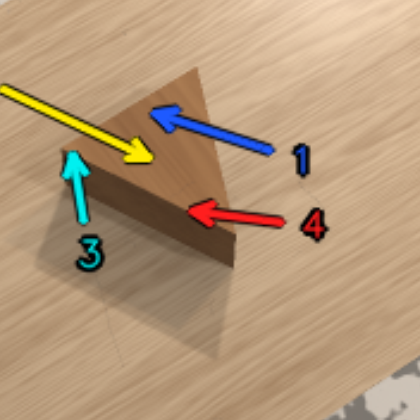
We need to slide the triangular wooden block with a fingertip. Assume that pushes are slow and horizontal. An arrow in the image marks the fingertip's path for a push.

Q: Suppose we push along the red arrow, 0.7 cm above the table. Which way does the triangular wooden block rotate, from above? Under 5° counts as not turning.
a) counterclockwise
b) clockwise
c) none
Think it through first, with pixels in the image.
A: The push goes from [280, 222] to [192, 211].
In the image, it goes mostly left.
The center of mass is at [164, 166]. Projected to the push's height, it's at [164, 175].
The push's line passes below the center of mass.
Pushing left, below the center of mass, turns it clockwise.
Answer: b
